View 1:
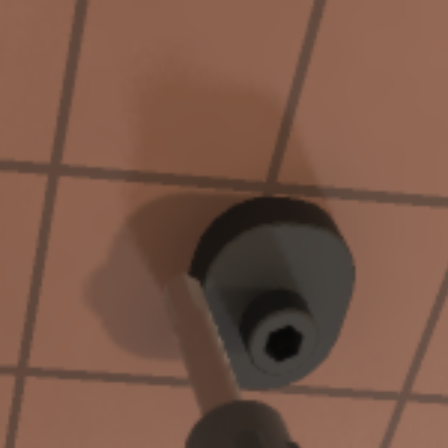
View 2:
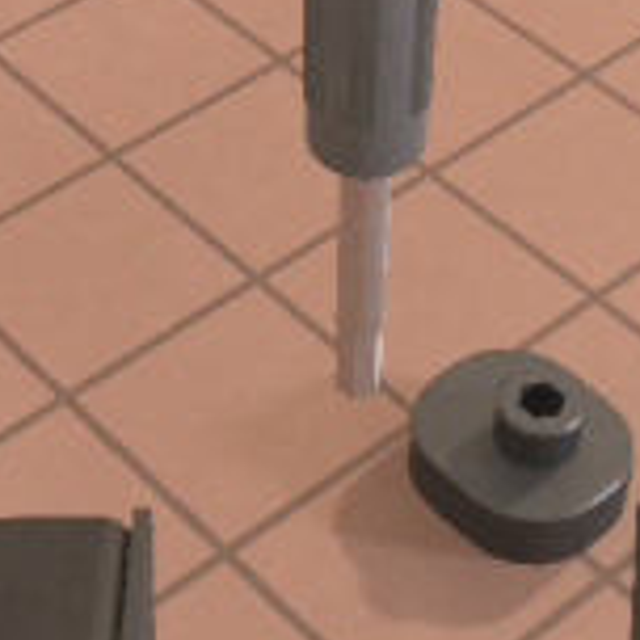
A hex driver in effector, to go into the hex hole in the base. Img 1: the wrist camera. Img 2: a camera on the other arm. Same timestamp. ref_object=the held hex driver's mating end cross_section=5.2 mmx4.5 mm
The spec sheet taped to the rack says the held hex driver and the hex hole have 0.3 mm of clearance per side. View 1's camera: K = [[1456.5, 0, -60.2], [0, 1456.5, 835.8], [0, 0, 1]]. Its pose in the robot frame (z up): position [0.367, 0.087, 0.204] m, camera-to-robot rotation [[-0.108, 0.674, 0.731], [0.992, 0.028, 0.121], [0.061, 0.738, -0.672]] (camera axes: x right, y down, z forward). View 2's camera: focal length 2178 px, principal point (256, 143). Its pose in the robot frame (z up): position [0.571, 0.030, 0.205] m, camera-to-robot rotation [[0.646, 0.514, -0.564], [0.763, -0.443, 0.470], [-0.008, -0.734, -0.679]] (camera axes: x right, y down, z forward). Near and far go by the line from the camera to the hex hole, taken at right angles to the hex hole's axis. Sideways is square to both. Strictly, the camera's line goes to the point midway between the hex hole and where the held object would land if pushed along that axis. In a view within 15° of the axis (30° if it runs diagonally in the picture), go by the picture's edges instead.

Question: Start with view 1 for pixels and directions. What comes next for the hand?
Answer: Turn the hex driver 7.6° clockwise, as seen from its rear end. Shift the hex driver 10 mm right and 19 mm away from the camera. Then guide it straight in.
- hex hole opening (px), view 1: (283, 343)
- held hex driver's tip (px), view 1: (180, 289)
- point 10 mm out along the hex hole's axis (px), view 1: (299, 380)
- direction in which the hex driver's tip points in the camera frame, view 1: [-0.06, -0.74, 0.67]
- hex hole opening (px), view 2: (541, 400)
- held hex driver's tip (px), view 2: (357, 384)
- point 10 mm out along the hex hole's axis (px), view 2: (548, 341)
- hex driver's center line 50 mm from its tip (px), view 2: (369, 37)
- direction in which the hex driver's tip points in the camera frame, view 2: [0.01, 0.73, 0.68]
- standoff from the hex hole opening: 8 mm
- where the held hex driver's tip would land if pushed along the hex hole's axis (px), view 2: (355, 429)
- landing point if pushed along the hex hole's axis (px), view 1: (170, 262)

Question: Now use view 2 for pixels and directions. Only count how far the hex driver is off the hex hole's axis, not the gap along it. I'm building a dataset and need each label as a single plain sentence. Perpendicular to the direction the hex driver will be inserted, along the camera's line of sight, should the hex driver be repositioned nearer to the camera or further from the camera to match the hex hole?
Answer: It should be repositioned further from the camera.

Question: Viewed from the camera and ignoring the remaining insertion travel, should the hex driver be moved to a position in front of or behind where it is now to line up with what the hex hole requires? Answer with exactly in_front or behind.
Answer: behind
